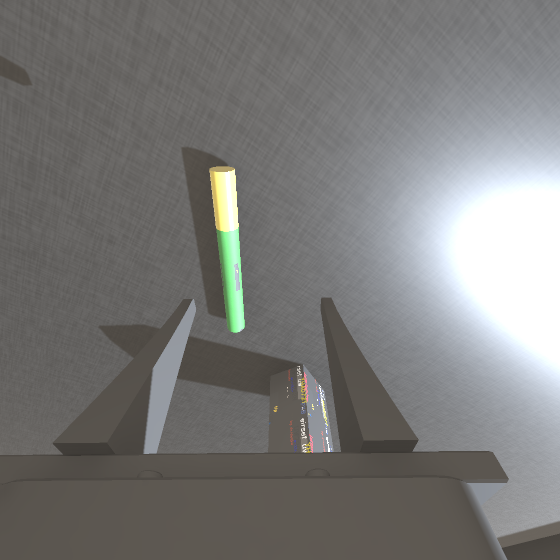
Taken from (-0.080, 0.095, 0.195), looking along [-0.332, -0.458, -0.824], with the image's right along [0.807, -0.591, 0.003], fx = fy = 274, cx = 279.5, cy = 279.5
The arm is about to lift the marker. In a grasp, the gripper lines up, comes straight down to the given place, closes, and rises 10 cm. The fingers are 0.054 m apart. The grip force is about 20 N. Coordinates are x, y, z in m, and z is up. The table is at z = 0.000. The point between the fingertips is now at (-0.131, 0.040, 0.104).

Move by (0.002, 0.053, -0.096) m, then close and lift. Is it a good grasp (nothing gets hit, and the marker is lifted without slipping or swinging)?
No

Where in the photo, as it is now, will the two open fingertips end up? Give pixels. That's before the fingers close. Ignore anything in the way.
(174, 152) and (259, 151)

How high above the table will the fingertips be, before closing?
0.008 m

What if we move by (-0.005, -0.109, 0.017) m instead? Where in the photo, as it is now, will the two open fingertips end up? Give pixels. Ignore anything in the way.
(321, 446) and (417, 445)

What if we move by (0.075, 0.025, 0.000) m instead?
(310, 134) and (493, 132)
